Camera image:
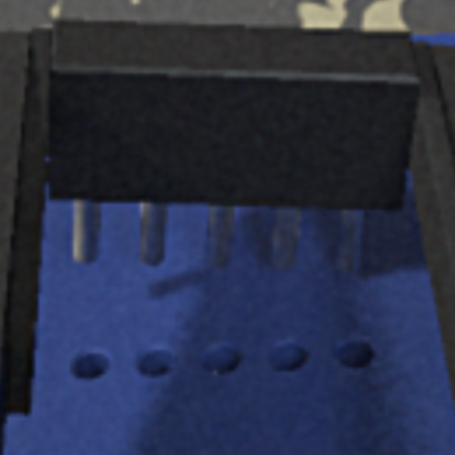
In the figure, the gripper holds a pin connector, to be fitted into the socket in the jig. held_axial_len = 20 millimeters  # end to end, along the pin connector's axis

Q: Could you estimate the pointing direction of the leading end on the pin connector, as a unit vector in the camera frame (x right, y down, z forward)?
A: [-0.04, 0.87, 0.50]
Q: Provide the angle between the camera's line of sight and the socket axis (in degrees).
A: 45 degrees
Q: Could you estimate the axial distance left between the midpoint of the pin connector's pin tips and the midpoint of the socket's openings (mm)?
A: 4 mm
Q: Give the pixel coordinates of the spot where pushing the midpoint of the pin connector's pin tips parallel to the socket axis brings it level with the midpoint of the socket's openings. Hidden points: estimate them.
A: (225, 294)
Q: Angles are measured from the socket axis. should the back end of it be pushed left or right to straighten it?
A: left
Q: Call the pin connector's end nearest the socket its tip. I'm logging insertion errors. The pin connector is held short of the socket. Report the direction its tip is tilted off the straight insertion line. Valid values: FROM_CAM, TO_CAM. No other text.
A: FROM_CAM
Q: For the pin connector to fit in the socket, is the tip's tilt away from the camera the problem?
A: Yes
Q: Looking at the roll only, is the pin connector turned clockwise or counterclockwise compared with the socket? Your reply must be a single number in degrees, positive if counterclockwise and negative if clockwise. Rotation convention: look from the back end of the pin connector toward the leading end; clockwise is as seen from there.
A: 7
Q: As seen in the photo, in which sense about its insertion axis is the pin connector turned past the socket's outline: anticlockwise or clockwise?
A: anticlockwise
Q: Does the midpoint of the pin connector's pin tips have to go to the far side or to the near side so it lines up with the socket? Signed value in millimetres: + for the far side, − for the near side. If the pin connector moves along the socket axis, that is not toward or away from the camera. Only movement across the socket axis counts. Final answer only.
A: -7
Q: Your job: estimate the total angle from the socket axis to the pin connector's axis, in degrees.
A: 13 degrees
